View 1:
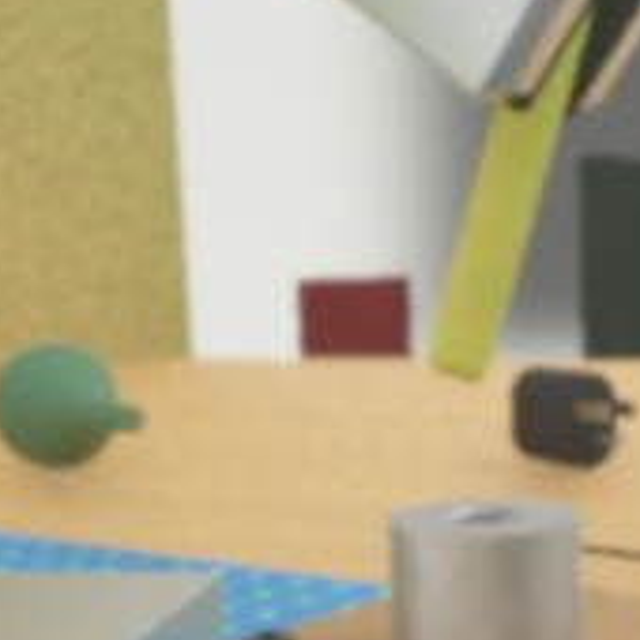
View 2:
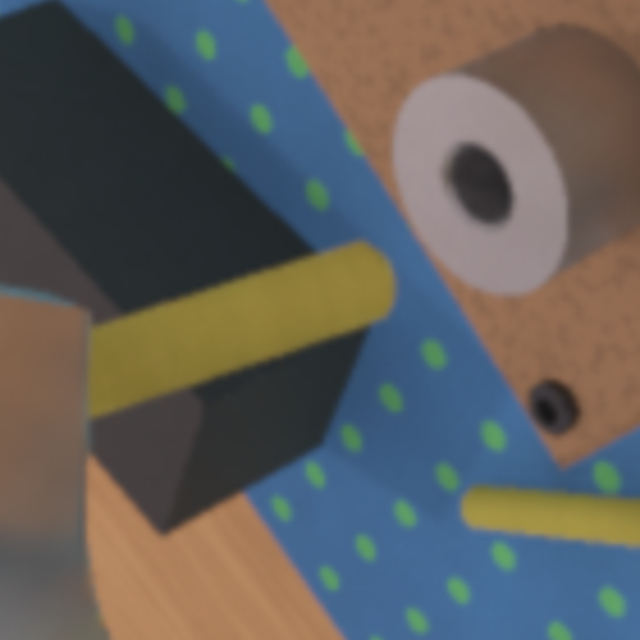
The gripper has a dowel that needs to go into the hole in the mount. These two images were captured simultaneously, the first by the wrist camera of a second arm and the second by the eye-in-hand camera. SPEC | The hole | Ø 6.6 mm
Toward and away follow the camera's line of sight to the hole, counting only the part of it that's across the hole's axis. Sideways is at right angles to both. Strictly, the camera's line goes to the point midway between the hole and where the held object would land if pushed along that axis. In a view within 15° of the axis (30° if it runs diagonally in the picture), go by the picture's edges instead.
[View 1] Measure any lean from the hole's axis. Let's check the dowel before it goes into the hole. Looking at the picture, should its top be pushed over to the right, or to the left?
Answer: Left
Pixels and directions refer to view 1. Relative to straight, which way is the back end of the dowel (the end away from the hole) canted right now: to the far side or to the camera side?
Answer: Far side
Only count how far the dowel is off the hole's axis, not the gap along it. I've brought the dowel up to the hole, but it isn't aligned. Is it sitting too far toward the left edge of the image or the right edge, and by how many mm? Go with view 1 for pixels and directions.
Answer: The left edge, 3 mm
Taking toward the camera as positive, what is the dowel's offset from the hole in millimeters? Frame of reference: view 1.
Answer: -1 mm
